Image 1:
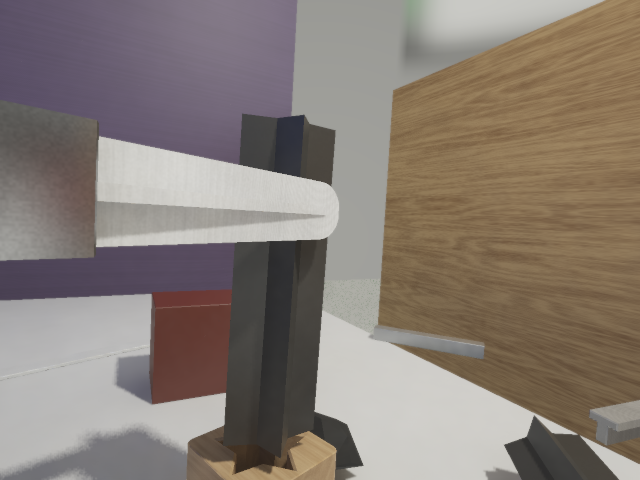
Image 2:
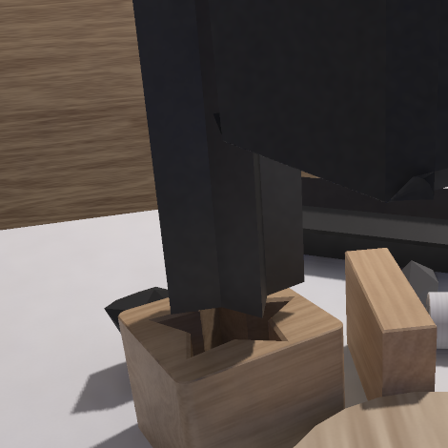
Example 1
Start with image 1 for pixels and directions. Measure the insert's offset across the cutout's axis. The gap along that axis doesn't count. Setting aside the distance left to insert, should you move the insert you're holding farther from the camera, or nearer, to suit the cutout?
Farther

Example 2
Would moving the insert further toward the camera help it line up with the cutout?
No

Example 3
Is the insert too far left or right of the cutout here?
right

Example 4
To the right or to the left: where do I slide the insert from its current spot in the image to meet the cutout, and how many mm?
To the left, 1 mm

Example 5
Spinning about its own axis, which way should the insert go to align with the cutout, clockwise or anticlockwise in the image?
It should go anticlockwise.
